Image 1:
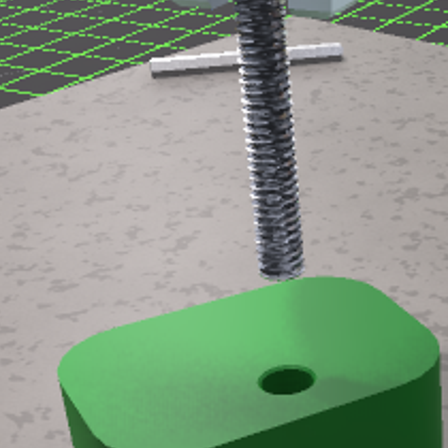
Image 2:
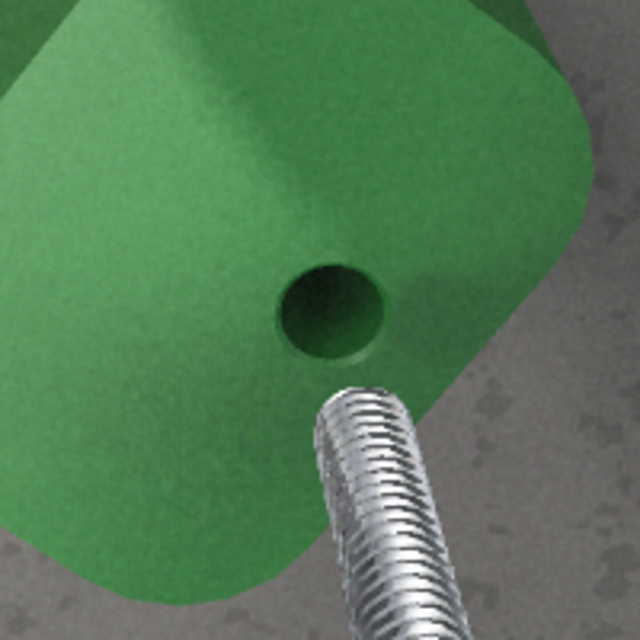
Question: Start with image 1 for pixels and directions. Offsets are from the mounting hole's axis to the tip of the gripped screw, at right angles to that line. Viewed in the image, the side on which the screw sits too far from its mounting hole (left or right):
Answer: Right
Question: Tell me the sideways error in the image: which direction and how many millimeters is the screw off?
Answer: Right, 1 mm
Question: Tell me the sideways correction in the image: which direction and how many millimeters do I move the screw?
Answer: Left, 1 mm
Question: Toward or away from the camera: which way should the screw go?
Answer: Toward the camera
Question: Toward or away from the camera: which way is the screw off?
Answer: Away from the camera
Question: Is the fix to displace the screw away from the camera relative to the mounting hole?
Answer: No
